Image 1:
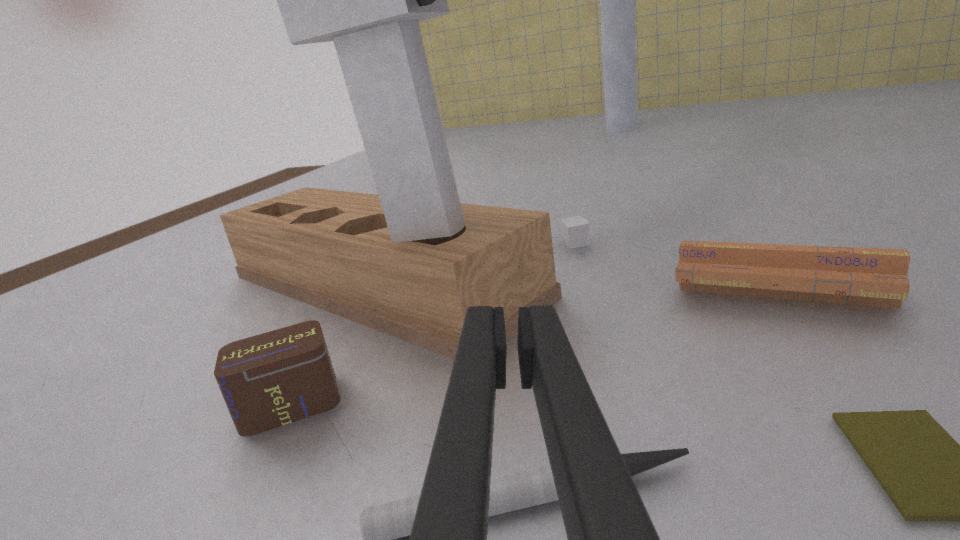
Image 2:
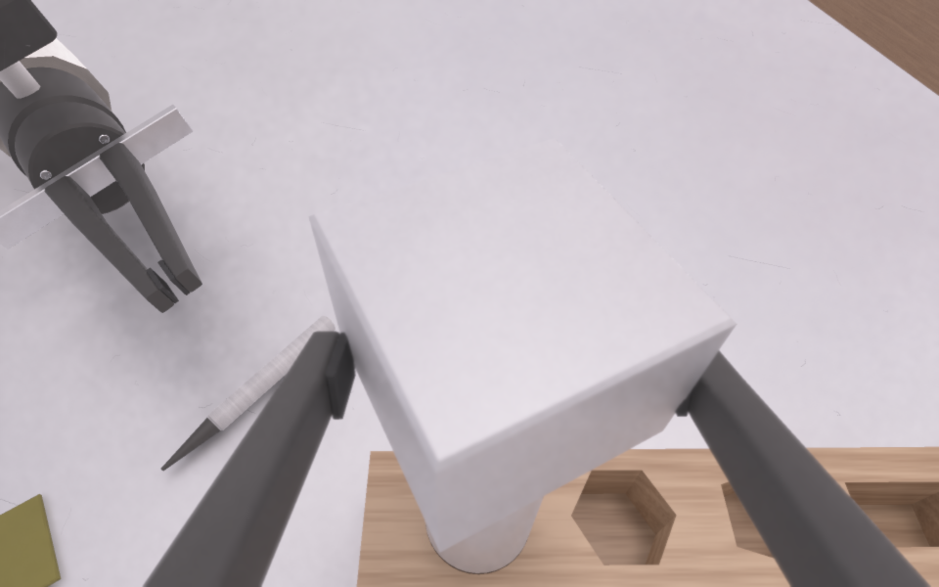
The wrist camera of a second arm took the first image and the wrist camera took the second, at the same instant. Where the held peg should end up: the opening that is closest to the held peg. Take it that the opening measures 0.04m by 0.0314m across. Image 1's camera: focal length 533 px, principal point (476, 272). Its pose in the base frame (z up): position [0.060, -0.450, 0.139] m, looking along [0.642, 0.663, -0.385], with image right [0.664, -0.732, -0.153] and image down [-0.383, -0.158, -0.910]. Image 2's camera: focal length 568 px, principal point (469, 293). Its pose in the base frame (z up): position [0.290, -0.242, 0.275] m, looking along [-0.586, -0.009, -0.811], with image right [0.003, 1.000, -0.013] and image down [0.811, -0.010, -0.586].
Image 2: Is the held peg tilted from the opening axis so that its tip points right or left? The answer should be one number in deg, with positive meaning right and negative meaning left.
-2.3

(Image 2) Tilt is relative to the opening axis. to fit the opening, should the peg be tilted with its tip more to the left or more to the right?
right

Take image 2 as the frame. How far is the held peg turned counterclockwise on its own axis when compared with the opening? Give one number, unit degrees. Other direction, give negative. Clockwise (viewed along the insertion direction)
+27.5

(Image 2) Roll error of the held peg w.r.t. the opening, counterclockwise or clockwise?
counterclockwise

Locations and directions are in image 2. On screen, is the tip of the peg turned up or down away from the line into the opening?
down

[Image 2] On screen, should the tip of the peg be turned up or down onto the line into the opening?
up
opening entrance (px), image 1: (428, 233)
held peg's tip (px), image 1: (428, 231)
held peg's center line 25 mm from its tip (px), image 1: (416, 186)
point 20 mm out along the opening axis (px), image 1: (421, 197)
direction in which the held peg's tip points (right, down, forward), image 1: [0.21, 0.90, 0.38]
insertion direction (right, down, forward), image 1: [0.15, 0.91, 0.39]
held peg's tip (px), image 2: (478, 515)
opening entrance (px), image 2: (478, 516)
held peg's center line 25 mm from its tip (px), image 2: (480, 492)
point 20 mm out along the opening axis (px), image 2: (478, 500)
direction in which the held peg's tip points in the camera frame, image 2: [-0.03, 0.62, 0.79]
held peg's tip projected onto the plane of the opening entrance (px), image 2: (478, 516)
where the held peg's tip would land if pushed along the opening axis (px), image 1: (428, 233)
